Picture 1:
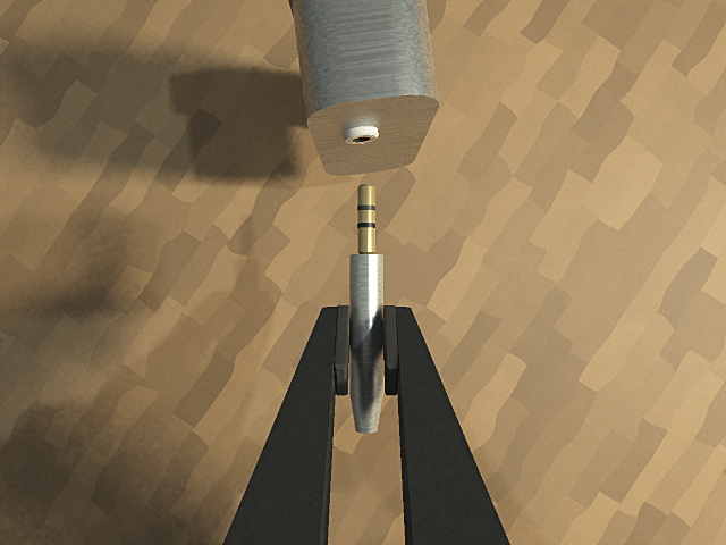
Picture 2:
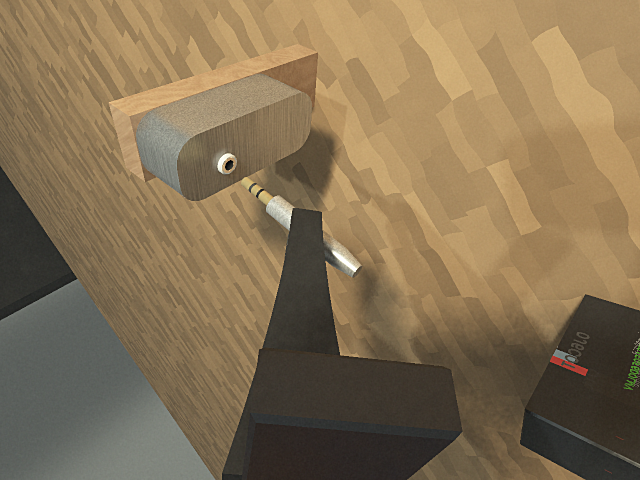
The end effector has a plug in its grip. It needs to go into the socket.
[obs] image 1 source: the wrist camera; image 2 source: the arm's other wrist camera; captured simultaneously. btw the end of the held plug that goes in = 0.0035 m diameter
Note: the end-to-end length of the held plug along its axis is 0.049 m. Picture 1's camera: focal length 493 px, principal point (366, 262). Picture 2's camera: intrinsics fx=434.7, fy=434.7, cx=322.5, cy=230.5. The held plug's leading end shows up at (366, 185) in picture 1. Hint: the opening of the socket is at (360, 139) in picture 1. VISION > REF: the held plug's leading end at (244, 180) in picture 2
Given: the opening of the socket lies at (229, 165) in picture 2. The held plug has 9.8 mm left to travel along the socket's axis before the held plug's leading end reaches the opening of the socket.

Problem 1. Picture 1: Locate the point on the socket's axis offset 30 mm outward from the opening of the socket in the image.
(379, 285)

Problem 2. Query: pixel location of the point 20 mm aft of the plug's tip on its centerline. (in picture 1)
(366, 285)

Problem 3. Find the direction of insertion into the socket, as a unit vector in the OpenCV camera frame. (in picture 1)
[-0.13, -0.99, 0.02]

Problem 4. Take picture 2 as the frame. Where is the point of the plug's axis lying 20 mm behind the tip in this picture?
(287, 215)

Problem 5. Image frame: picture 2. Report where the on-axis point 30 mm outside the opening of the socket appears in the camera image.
(293, 205)

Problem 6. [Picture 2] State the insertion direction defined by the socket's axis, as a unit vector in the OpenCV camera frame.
[-0.75, -0.48, 0.45]

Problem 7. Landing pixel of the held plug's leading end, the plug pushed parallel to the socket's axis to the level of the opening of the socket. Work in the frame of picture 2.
(224, 167)

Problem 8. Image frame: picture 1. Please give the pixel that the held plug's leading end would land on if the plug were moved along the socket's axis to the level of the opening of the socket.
(360, 136)

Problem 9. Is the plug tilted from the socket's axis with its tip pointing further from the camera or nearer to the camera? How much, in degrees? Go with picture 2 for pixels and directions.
5 degrees nearer

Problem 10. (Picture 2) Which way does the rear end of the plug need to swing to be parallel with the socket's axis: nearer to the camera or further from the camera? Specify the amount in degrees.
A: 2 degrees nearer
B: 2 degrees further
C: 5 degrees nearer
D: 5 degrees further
C

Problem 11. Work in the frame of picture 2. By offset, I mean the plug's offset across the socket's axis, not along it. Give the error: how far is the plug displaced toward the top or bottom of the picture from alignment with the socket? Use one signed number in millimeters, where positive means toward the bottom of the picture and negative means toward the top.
+2 mm

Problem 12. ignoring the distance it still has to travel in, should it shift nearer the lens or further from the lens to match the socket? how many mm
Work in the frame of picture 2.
further from the lens, 1 mm

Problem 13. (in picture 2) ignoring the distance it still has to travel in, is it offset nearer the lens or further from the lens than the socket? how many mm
nearer the lens, 1 mm
